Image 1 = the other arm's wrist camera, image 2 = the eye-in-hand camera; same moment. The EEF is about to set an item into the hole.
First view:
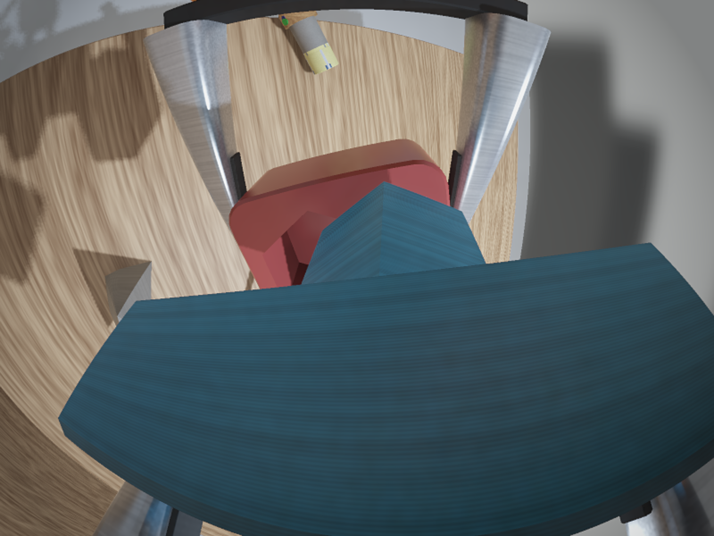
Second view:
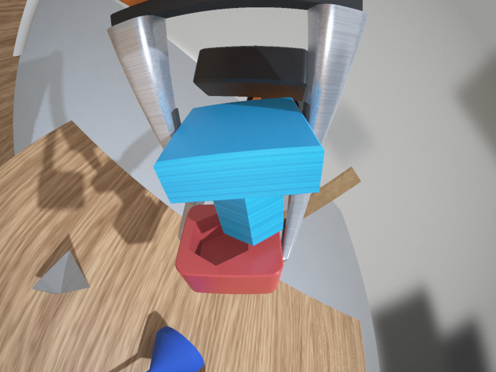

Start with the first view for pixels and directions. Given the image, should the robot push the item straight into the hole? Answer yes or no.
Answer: No. Swing the item's rear end 5° to the right, pivoting on its tip. Shift the item 17 mm to the left and 11 mm further from the camera. Then guide it straight in.
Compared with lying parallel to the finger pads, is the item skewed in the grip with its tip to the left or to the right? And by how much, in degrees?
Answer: Right, 4°
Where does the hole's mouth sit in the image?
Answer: (328, 272)
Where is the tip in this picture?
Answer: (396, 254)
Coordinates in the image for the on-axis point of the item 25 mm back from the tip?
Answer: (398, 337)
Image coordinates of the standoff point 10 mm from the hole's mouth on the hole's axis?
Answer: (324, 296)
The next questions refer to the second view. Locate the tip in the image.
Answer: (252, 218)
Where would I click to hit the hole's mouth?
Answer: (219, 235)
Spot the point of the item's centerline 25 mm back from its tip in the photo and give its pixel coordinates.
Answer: (247, 184)
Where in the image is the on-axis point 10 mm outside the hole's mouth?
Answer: (216, 225)
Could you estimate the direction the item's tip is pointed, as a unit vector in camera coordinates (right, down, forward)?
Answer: [0.11, 0.75, 0.65]
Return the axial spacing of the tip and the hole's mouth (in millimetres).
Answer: 7 mm
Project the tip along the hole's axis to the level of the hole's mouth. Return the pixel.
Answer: (253, 226)
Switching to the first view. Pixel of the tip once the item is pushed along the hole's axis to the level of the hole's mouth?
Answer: (394, 238)
